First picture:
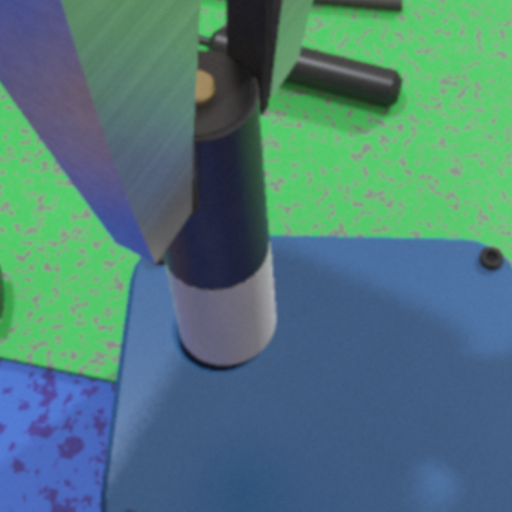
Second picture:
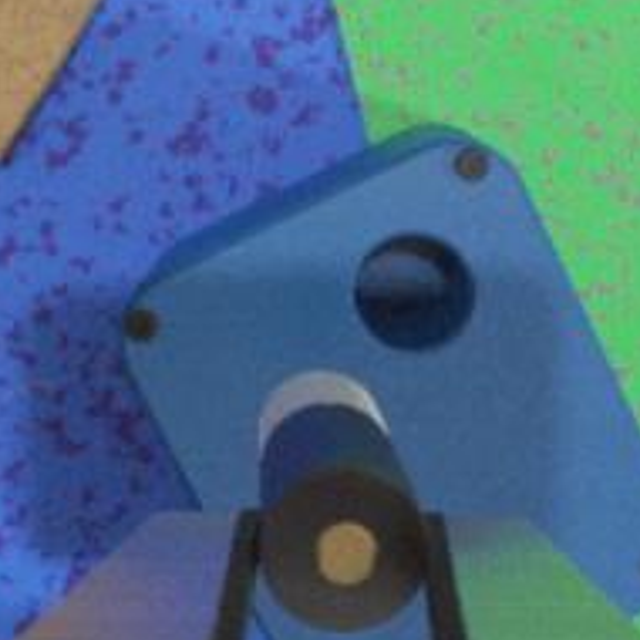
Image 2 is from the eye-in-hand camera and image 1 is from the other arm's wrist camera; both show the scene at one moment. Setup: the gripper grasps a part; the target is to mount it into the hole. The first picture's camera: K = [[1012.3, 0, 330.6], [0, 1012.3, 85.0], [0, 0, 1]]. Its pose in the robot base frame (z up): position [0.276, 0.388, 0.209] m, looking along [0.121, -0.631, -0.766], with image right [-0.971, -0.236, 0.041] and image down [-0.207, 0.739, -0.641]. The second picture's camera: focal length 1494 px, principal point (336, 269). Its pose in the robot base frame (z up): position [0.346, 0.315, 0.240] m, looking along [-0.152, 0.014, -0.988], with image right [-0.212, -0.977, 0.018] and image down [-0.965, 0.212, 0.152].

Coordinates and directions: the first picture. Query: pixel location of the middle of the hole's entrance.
(220, 327)

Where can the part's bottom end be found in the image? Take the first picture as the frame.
(227, 322)

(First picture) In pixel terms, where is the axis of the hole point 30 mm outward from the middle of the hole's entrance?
(212, 242)

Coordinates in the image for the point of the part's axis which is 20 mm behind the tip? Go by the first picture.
(216, 245)

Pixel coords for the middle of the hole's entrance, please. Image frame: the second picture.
(412, 293)

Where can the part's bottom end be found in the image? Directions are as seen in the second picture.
(320, 431)

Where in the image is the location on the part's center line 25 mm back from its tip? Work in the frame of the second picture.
(330, 481)

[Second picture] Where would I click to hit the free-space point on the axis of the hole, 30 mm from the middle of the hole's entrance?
(429, 336)

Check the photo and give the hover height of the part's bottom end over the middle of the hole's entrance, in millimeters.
34.4

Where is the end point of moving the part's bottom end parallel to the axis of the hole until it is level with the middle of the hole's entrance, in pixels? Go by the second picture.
(318, 367)

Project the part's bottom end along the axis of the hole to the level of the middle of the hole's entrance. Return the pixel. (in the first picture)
(235, 413)

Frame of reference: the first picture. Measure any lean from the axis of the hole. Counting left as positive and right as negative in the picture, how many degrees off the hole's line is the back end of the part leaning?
2°

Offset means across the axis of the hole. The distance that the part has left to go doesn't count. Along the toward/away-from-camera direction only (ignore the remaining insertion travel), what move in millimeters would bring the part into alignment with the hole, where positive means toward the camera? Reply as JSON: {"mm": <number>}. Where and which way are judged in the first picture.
{"mm": -16.5}

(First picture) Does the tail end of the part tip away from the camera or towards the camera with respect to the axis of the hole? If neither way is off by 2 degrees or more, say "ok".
away
